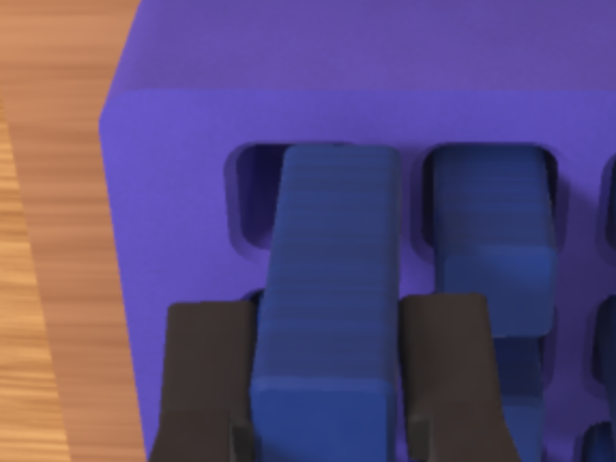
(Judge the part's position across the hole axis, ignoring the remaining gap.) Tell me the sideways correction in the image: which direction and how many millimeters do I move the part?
Left, 5 mm
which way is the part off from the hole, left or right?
right
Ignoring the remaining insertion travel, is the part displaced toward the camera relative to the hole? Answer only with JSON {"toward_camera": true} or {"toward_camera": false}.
{"toward_camera": true}
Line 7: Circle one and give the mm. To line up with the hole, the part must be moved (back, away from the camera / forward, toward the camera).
Back, away from the camera, 9 mm
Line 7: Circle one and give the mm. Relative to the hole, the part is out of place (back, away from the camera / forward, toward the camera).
Forward, toward the camera, 9 mm
